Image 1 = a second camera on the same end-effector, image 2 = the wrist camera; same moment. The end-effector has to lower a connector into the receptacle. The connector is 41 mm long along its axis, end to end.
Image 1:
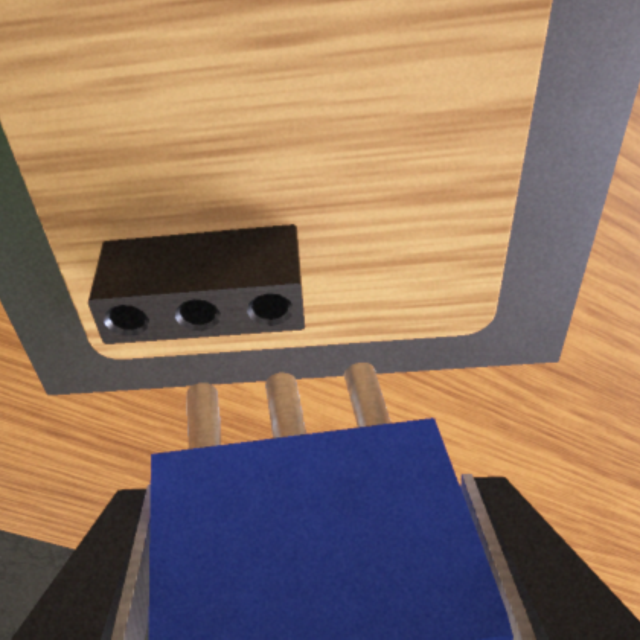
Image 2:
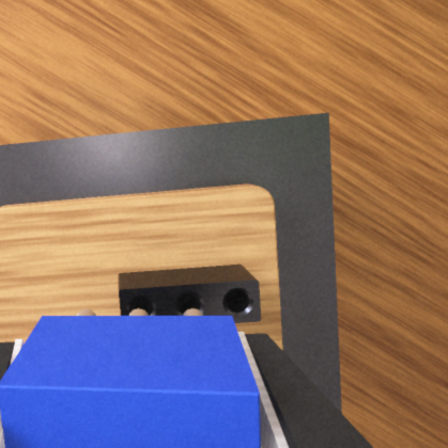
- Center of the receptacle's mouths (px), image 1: (197, 315)
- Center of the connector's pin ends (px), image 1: (280, 383)
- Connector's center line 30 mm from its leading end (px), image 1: (314, 578)
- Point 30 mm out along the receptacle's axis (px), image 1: (184, 478)
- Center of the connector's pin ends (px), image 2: (139, 318)
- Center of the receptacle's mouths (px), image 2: (189, 305)
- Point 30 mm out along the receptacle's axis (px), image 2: (214, 359)
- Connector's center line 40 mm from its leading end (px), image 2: (125, 426)
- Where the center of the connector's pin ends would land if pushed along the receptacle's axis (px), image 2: (136, 299)
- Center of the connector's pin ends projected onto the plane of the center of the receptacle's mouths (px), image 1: (278, 320)
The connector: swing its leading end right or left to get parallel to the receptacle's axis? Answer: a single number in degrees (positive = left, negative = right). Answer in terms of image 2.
6.1
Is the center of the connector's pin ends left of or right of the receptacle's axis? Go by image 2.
Left
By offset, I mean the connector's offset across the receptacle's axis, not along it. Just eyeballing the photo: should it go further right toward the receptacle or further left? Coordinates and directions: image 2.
It should go further right.
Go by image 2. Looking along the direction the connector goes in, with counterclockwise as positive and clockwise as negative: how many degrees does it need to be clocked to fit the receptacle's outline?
1.7°
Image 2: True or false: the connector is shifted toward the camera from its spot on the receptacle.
True
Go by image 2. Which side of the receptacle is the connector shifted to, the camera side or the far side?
The camera side, 5.1 mm.
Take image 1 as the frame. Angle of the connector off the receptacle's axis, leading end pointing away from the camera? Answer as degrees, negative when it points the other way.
1.7
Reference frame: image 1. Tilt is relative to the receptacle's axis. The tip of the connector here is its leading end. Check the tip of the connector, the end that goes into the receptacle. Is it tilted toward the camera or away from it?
Away from it
